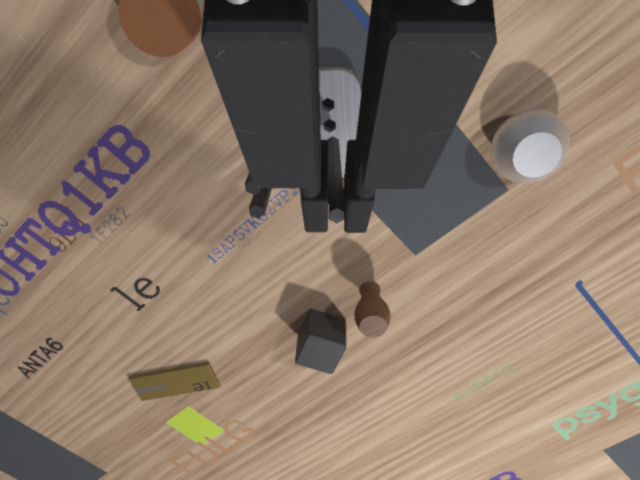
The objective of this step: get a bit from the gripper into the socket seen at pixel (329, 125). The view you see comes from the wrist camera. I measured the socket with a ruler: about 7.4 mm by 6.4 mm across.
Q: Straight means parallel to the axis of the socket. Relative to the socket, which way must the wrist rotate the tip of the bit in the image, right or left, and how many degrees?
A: Right, 2 degrees
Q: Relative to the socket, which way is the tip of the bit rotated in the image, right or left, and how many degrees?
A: Left, 2 degrees
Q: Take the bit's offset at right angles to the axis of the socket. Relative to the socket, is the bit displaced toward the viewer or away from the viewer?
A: Away from the viewer
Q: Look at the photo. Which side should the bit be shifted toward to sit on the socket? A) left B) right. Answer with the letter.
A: A
